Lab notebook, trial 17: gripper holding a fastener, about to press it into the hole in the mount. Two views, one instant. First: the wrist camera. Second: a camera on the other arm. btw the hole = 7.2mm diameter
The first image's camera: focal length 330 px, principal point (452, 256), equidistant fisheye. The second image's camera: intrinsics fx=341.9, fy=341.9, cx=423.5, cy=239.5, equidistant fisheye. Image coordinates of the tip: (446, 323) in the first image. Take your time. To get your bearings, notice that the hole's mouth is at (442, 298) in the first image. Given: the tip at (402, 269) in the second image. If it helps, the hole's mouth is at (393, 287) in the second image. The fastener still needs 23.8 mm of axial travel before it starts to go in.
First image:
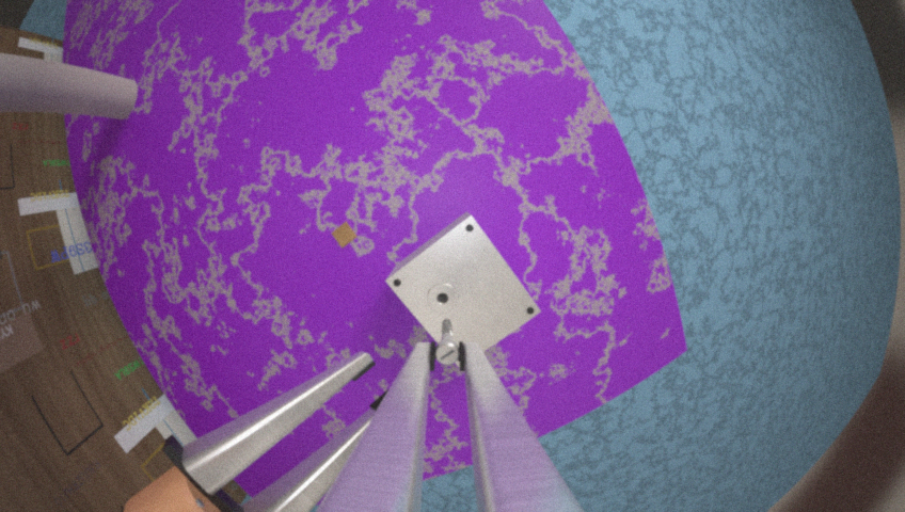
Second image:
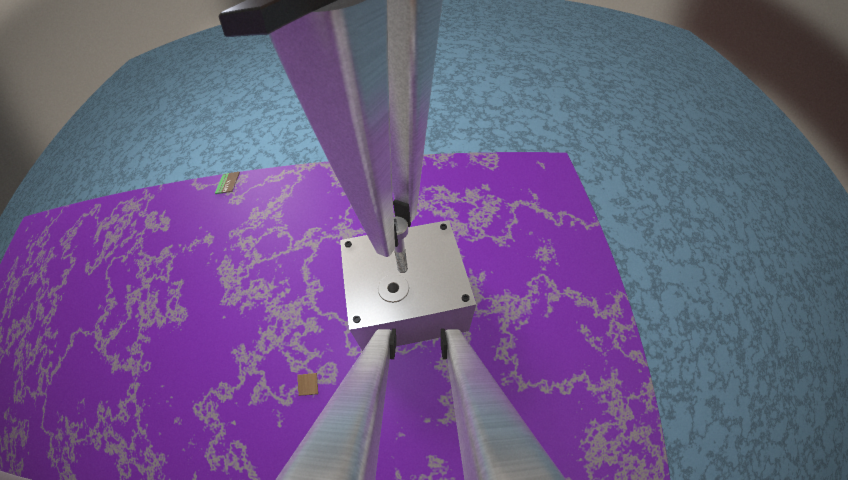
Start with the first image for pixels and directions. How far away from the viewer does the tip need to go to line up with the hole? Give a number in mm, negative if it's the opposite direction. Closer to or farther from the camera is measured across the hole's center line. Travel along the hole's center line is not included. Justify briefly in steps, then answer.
The first image: tip at (446, 323), hole at (442, 298)
The second image: tip at (402, 269), hole at (393, 287)
Let g be the gap along the axis, d the offset away from the first image's camera, and s the offset to the right in the first image
s ≈ 3.0 mm
In the first image it looks 14.3 mm out along the axis: 0.31 g + 0.95 d - 0.02 s = 14.3
In the second image it looks 9.3 mm out along the axis: 0.48 g - 0.57 d + 0.67 s = 9.3
Solving: g = 23.9 mm, d = 7.3 mm
Final answer: -7.3
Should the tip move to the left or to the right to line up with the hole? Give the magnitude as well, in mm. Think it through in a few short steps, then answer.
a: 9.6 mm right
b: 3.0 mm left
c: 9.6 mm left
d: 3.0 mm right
Tip at (446, 323), hole at (442, 298)
Gap along the axis ≈ 23.8 mm
Pushed straight in, it lands at (446, 309)
Its miss has a component of 4.7 px to the right
Scale that way ≈ 1.55 px/mm
Offset = 4.7 / 1.55 = 3.0 mm
Final answer: b
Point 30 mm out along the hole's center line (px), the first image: (441, 315)
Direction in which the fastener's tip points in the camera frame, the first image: [-0.02, -0.18, 0.98]
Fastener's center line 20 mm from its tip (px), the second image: (399, 249)
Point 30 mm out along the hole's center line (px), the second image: (388, 262)
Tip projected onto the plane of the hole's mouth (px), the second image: (405, 288)
